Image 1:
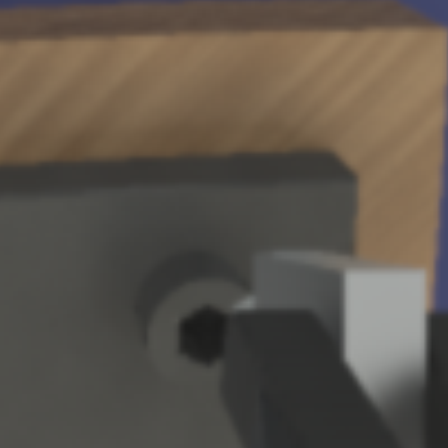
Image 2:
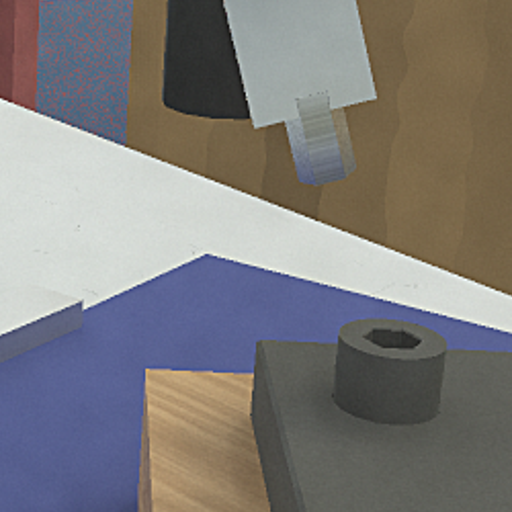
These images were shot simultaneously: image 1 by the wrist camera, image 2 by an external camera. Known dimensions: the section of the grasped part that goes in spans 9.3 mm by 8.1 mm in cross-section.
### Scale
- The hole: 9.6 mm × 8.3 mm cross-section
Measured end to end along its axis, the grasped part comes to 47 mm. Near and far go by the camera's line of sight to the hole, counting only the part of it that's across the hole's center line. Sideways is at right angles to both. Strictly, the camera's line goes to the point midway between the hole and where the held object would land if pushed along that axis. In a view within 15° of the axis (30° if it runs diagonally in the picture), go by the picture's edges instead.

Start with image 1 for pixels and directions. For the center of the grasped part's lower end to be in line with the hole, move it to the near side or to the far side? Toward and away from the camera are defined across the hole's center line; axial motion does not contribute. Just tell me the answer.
Far side

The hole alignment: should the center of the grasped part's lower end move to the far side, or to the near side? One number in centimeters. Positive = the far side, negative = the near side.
+1.07

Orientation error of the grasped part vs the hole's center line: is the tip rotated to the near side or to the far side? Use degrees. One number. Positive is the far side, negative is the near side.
+15.7

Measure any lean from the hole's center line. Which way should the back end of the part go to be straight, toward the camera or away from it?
Away from the camera, by 15.7°.

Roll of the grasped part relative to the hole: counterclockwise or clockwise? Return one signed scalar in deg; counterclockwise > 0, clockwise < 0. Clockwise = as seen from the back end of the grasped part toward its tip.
-1.4

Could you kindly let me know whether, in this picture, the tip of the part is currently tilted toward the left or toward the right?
The tip is tilted toward the left.

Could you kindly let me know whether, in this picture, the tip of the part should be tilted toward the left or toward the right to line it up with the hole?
The tip should be tilted toward the right.

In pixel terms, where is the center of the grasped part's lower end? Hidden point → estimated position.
[263, 326]

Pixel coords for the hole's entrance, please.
[207, 336]

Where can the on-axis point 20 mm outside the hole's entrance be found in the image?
[236, 398]

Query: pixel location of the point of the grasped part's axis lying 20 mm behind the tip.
[306, 344]

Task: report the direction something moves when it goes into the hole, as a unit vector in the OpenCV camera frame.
[0.00, -0.41, 0.91]

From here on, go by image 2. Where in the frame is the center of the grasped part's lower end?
[328, 175]

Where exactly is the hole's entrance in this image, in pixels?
[392, 338]

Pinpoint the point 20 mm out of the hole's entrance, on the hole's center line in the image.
[406, 221]

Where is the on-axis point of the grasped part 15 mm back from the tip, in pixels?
[307, 85]

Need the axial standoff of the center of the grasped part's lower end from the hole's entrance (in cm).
2.65

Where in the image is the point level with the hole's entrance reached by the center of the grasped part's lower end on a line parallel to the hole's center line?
[312, 330]

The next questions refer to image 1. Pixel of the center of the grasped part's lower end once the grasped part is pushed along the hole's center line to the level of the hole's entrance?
[219, 250]
